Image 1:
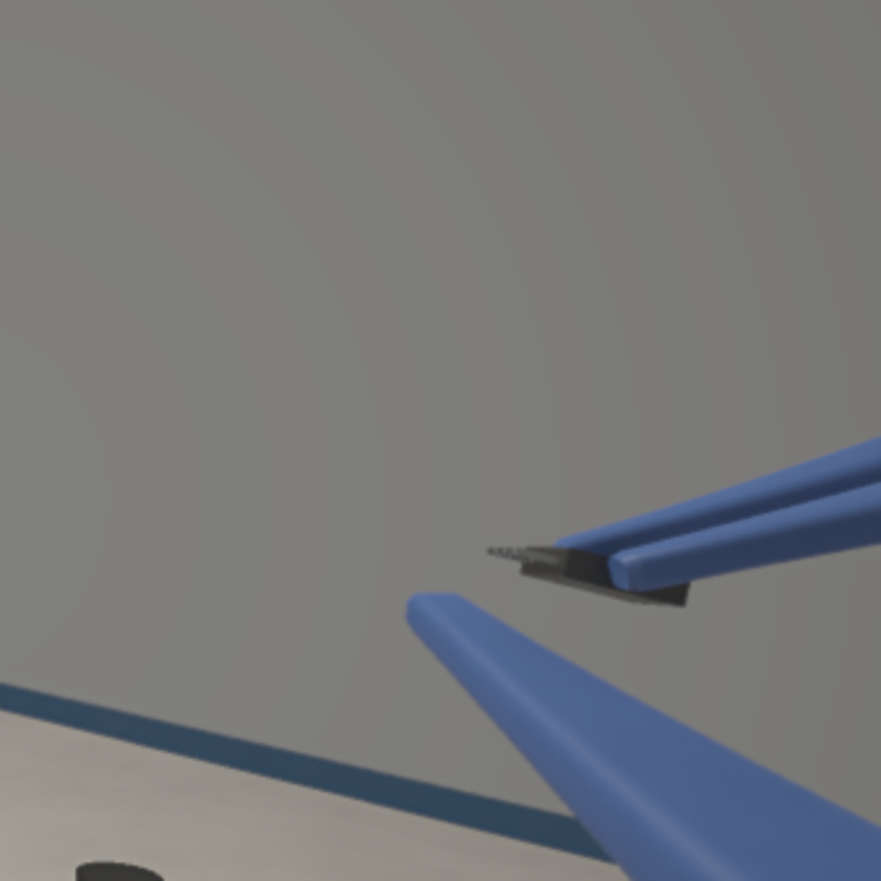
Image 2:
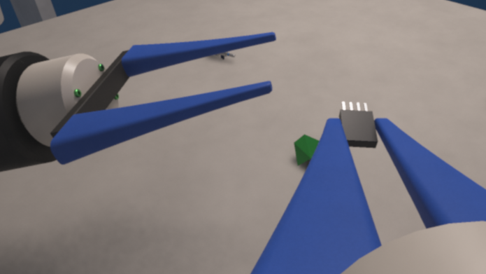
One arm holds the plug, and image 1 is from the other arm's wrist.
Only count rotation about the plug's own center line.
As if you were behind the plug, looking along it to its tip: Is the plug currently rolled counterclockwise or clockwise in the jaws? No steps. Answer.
Clockwise

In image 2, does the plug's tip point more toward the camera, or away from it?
Away
